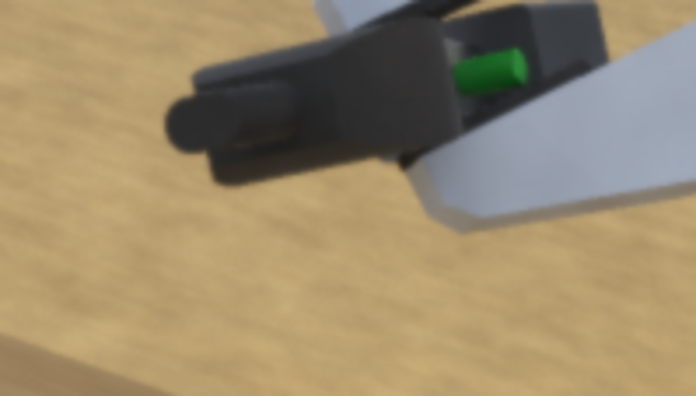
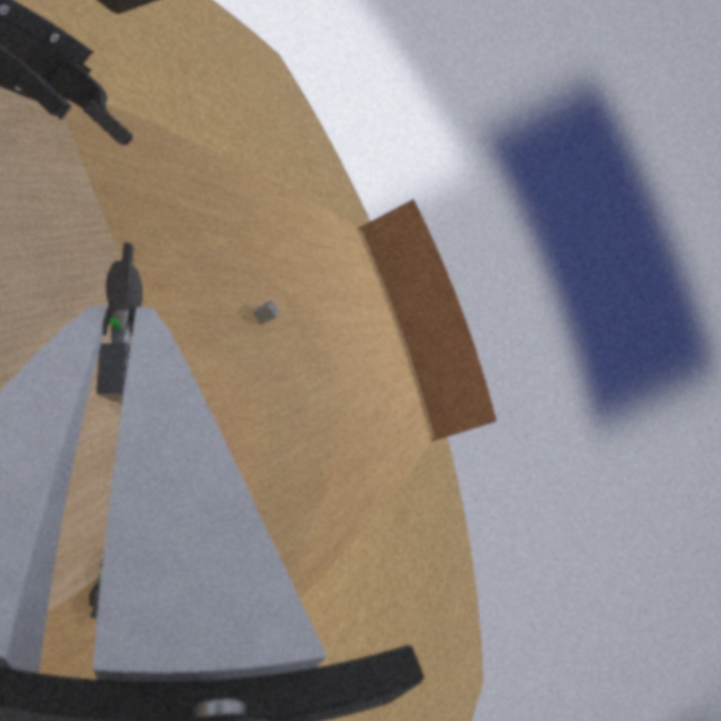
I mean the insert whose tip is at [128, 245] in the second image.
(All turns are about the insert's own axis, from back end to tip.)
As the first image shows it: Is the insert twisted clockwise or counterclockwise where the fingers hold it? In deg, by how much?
19° clockwise
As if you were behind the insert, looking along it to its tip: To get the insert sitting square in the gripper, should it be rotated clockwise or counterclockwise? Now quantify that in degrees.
19° clockwise
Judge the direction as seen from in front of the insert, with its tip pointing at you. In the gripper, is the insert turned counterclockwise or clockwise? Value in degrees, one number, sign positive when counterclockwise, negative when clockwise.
-19
